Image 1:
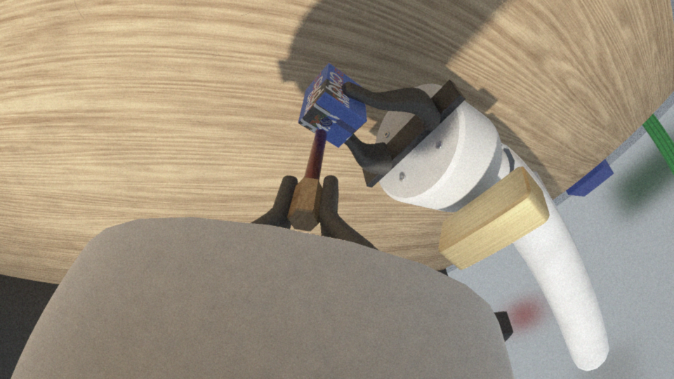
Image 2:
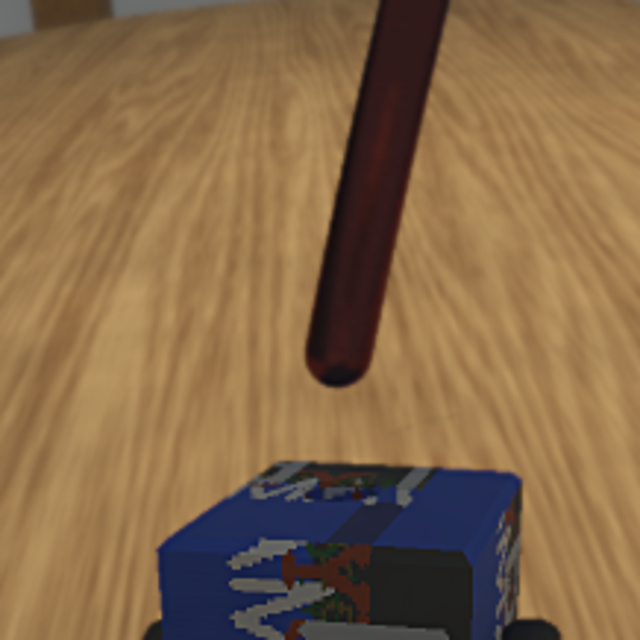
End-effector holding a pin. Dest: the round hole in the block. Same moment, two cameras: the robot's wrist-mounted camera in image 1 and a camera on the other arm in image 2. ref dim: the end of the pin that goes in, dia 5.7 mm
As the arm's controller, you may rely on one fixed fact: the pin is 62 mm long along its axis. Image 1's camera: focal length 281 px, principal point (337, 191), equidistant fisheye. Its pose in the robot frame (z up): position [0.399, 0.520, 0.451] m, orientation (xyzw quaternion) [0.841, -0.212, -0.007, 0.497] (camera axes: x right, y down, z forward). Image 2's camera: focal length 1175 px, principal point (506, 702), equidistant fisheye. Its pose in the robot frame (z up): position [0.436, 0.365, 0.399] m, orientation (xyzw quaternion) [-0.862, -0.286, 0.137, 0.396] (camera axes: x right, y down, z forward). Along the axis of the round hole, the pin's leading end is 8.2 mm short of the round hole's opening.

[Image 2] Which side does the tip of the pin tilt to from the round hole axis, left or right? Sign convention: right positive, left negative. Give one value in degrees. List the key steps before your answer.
Tip at (332, 387)
30 mm back along its center line: (407, 32)
If it were straight, that would be at (335, 18)
The difference has a component of 73.5 px right
At about 12.72 px/mm, that's 73.5 / 12.72 = 5.8 mm
Its tail end leans asin(5.8 / 30) = 11° that way, so its tip points left
So: -11

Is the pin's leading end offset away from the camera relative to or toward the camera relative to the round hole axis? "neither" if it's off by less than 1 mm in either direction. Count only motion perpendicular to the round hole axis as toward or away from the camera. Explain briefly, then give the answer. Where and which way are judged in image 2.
Image 2: tip at (332, 387), round hole at (339, 490)
Image 1: tip at (321, 132), round hole at (326, 123)
Let g be the gap along the axis, d the offset away from image 2's camera, and s the offset to the right in image 2
s ≈ -0.5 mm
In image 2 it looks 8.4 mm out along the axis: 0.97 g + 0.24 d = 8.4
In image 1 it looks -1.7 mm across the axis (right is positive): -0.96 d + 0.28 s = -1.7
Solving: g = 8.3 mm, d = 1.6 mm
So: away

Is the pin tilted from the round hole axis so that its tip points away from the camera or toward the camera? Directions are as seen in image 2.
toward
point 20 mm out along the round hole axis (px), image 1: (323, 148)
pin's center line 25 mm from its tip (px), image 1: (316, 158)
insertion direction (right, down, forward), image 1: [0.02, -0.75, 0.66]
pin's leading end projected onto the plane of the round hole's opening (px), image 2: (333, 485)
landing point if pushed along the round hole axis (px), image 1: (322, 122)

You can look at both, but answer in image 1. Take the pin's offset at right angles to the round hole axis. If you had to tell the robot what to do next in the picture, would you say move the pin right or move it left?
I'd say move it right.

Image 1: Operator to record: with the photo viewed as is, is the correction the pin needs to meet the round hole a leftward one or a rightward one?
Rightward
